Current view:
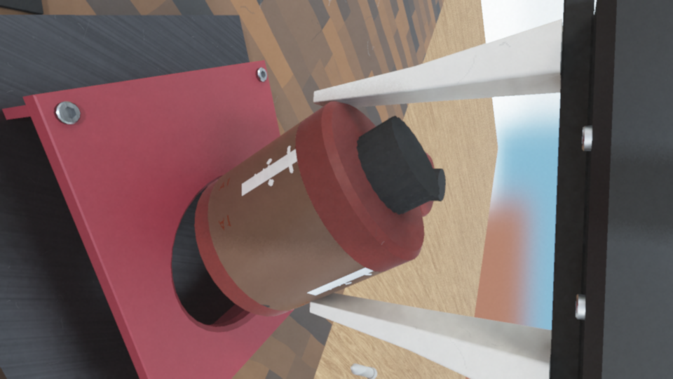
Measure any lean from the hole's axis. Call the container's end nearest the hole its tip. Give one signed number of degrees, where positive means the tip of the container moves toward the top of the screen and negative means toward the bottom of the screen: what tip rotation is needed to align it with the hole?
27

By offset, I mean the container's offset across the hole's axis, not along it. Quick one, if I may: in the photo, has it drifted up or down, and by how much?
Up, 3.1 mm

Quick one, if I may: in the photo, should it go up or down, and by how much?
Down, 3.1 mm

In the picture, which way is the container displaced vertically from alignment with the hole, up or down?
Up

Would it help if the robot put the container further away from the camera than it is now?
Yes

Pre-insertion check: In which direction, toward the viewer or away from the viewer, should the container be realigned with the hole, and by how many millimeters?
Away from the viewer, 5.1 mm
